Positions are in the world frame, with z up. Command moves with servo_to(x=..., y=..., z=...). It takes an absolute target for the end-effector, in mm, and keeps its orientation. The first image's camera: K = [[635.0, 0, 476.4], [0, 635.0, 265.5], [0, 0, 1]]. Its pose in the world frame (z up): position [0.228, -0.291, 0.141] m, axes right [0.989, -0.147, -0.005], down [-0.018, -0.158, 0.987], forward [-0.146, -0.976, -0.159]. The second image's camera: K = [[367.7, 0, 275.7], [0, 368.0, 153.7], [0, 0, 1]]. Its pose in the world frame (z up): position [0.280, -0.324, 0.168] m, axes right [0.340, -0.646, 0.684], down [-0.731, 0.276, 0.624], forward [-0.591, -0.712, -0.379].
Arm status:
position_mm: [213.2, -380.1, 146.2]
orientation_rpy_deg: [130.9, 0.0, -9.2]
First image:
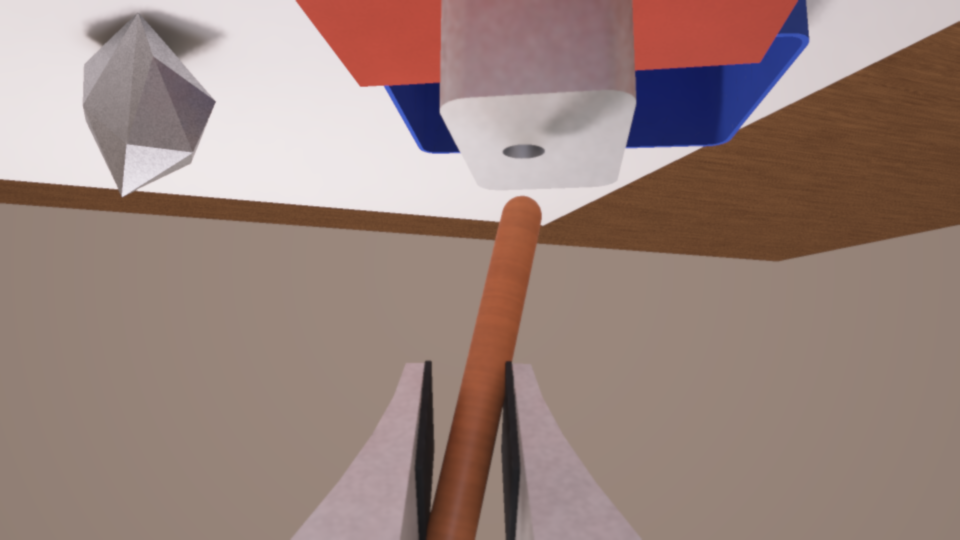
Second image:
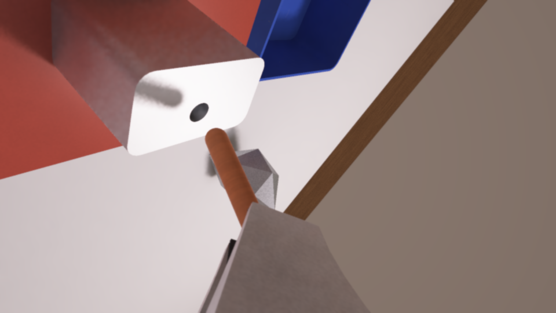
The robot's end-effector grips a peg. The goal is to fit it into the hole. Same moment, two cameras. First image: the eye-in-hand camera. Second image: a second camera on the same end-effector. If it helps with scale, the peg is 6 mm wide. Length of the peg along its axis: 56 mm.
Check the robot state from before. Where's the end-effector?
[213.2, -380.1, 146.2]
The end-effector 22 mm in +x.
servo_to(x=235.2, y=-380.1, z=146.2)
